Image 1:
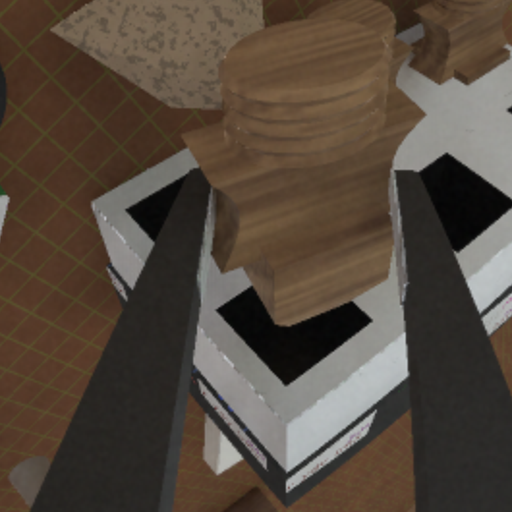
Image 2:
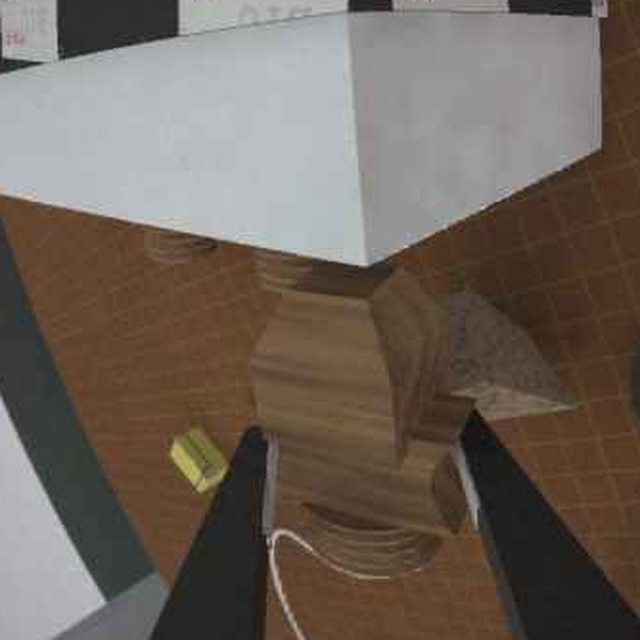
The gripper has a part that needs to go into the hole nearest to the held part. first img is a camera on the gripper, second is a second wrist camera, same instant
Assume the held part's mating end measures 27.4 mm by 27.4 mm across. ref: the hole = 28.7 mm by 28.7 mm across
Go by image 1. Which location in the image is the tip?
[303, 291]

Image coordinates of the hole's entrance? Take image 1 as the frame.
[293, 315]

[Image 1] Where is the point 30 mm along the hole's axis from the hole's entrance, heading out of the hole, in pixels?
[293, 240]

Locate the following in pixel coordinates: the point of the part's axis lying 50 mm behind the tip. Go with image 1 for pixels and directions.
[306, 123]

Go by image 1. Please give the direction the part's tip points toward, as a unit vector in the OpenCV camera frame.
[0.08, 0.69, 0.72]

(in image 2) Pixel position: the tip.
[344, 276]

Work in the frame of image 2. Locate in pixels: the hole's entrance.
[352, 210]

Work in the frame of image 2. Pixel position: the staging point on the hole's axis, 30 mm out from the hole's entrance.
[367, 365]

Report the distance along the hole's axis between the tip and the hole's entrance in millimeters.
12 mm

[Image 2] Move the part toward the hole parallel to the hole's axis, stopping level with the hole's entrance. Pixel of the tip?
[338, 212]

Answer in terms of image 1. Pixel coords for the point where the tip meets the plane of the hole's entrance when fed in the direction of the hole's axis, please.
[303, 317]

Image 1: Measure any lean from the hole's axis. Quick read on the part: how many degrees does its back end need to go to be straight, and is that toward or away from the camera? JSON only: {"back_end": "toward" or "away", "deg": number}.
{"back_end": "toward", "deg": 3}

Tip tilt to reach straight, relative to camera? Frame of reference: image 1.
3° away from the camera.

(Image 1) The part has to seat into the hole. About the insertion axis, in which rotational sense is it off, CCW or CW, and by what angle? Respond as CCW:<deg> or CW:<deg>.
CW:14

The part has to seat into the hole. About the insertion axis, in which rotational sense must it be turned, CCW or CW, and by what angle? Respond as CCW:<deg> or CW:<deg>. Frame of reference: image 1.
CCW:14

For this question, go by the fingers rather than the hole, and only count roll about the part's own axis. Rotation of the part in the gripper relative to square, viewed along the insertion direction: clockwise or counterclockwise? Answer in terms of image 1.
Counterclockwise

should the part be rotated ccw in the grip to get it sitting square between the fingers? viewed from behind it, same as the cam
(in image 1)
no
